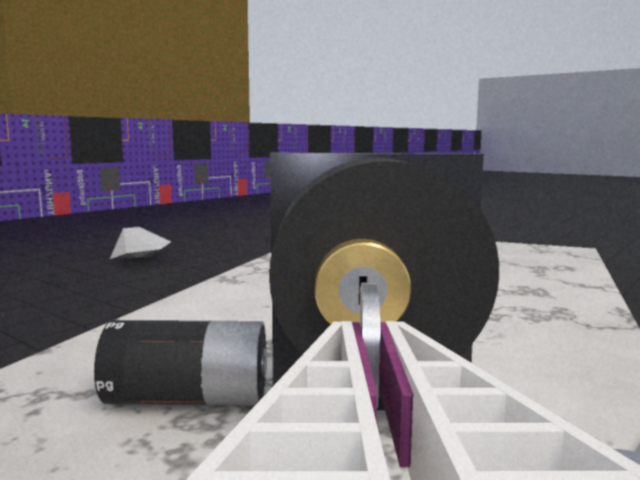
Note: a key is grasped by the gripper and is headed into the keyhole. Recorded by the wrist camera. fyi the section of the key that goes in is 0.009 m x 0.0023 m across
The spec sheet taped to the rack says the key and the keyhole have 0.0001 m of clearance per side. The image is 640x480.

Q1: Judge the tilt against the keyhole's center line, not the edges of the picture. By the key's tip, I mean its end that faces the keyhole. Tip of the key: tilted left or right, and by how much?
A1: Right by 3°

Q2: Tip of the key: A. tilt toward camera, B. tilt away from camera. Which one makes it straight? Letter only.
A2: A

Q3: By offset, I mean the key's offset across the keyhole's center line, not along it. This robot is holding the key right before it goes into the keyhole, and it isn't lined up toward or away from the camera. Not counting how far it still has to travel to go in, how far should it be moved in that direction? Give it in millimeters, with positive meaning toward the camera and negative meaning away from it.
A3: -1.1 mm
